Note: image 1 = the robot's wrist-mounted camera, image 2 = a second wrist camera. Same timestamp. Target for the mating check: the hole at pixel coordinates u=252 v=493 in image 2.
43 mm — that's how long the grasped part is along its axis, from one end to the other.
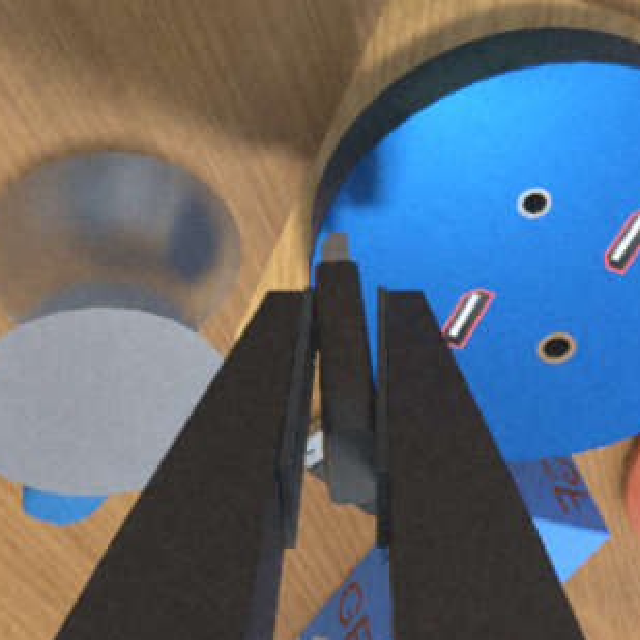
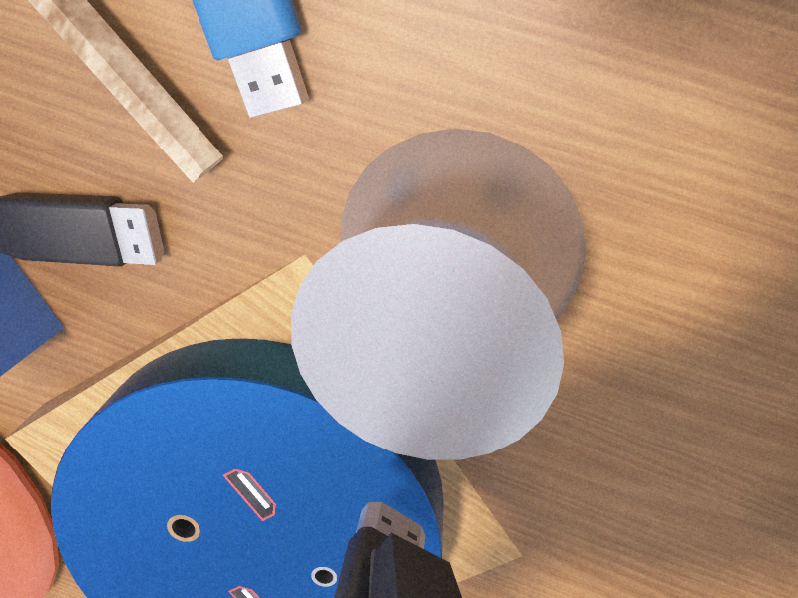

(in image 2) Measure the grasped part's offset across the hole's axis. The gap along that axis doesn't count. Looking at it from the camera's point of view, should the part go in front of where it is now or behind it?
behind

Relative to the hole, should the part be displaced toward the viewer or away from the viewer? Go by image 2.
Away from the viewer

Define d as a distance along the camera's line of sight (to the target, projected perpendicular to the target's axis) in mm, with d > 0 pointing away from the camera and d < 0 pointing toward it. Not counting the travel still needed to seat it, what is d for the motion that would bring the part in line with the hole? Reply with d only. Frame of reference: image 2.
17.5

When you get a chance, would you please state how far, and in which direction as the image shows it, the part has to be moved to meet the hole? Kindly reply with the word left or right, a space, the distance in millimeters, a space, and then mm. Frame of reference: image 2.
left 31.9 mm

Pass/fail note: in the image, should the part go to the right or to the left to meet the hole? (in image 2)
To the left

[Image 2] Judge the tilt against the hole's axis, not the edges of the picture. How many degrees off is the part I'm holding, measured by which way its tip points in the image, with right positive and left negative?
2°

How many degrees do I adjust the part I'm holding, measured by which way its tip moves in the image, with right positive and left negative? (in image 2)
-2°

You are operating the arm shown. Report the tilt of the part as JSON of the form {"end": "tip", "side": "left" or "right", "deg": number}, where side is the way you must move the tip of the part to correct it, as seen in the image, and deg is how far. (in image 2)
{"end": "tip", "side": "left", "deg": 2}

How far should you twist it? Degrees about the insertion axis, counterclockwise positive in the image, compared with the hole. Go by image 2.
-24

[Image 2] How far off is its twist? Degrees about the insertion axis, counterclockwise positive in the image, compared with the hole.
+24
